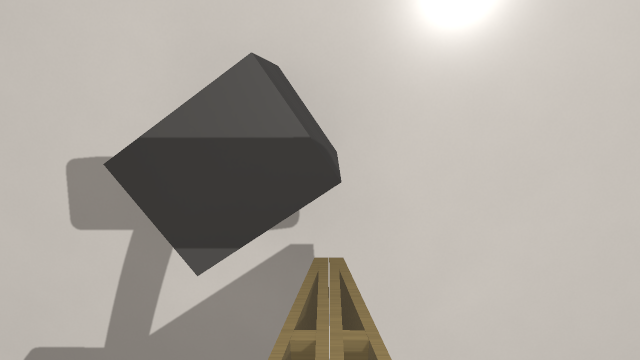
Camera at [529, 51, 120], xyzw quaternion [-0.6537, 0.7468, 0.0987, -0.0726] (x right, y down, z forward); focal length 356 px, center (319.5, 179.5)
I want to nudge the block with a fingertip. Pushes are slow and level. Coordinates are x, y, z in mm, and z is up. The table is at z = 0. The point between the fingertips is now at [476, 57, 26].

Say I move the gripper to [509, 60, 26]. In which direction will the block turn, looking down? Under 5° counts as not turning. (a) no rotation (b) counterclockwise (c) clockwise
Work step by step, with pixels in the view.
The push goes from [329, 280] to [302, 171].
In the view, it goes mostly up.
The center of mass is at [243, 156]. Projected to the push's height, it's at [239, 160].
The push's line passes right of the center of mass.
Pushing up, right of the center of mass, turns it counterclockwise.
Answer: b
